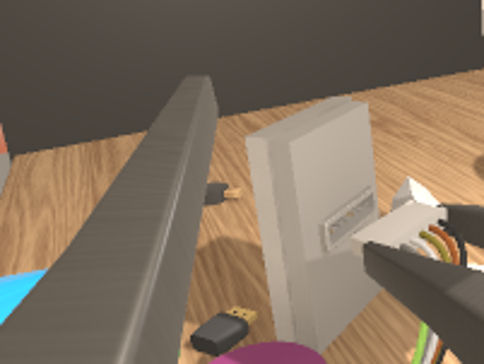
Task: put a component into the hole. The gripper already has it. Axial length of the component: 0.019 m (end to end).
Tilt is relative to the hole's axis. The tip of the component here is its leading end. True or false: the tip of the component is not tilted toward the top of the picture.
False
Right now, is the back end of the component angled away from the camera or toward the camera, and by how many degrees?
Toward the camera, 14 degrees
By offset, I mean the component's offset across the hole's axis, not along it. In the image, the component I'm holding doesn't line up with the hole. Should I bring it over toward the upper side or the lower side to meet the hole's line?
upper
